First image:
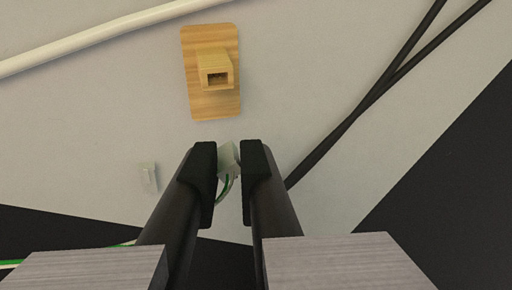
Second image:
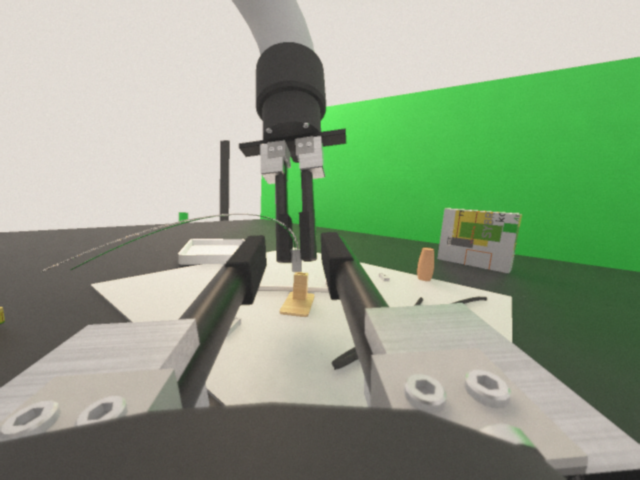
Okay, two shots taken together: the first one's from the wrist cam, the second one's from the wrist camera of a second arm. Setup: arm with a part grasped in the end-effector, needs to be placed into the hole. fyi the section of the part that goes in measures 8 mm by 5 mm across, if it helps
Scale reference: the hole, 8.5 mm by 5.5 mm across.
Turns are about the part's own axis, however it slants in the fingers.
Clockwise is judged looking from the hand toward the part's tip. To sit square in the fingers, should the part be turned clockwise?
yes
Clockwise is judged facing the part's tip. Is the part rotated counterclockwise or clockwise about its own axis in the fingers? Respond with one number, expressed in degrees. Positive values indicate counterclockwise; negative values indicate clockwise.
-30
